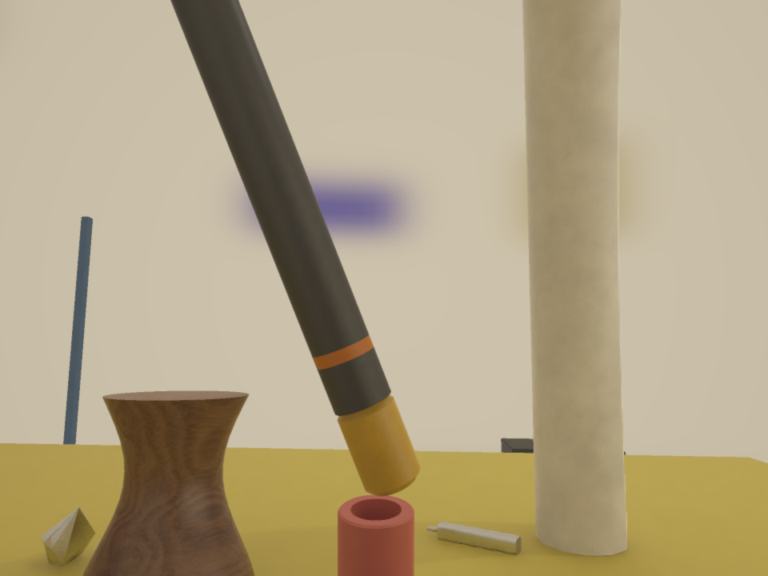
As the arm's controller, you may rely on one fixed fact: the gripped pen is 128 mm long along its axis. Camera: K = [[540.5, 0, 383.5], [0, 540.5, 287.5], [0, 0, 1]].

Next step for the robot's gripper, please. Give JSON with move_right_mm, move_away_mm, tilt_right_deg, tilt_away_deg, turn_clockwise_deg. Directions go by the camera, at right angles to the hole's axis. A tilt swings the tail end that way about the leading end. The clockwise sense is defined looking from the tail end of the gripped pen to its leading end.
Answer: {"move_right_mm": -3.2, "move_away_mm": 29.2, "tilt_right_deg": 21, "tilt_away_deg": 2, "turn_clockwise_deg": 0}

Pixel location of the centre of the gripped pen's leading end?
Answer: (394, 483)

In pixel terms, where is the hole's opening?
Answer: (376, 509)

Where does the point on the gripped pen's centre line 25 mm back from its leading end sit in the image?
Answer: (332, 323)

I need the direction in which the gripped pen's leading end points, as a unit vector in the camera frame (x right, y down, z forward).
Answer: [0.36, 0.93, 0.05]

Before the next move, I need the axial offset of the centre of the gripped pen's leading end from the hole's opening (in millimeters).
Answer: 16.3 mm
